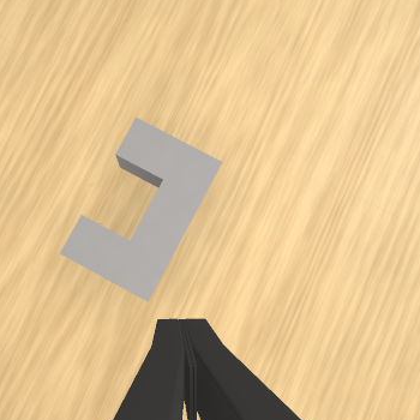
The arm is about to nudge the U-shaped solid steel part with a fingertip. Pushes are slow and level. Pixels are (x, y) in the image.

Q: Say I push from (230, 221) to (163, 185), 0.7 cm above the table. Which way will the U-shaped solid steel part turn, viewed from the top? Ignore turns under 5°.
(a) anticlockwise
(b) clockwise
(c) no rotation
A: a
